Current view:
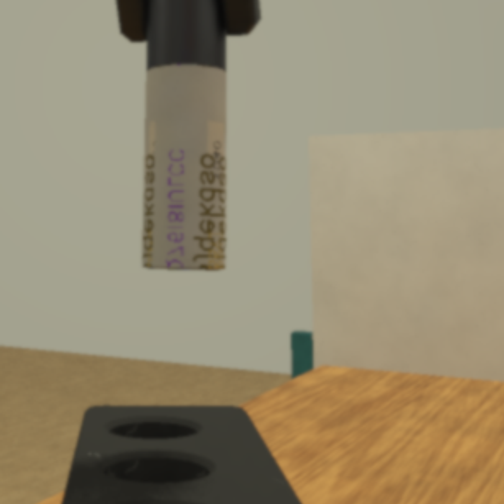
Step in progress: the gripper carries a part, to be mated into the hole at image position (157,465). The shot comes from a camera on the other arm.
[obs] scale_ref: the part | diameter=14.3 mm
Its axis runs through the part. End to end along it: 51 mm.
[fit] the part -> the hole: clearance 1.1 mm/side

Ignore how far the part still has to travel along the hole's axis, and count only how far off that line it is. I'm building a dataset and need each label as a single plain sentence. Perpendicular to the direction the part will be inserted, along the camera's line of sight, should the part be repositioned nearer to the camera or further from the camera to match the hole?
It should be repositioned nearer to the camera.
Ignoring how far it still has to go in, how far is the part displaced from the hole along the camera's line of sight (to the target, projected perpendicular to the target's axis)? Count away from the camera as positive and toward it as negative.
+8.2 mm
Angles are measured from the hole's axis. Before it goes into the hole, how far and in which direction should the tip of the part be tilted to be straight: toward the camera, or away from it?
2° away from the camera
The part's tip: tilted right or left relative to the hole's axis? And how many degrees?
Left, 1°
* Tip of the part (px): [183, 269]
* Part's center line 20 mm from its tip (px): [185, 151]
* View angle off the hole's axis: 75°
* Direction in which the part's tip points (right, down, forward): [-0.02, 0.98, -0.19]
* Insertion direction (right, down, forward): [-0.01, 0.99, -0.16]
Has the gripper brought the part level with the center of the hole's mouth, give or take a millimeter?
No
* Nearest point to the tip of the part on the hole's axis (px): [157, 271]
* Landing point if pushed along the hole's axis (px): [183, 452]
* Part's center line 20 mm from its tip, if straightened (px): [183, 151]
